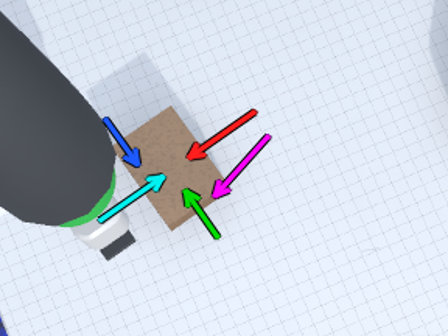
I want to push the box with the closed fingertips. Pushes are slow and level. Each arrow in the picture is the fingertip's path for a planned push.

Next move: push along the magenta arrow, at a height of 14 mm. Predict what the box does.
It slides, and turns clockwise by about 20° (seen from above).
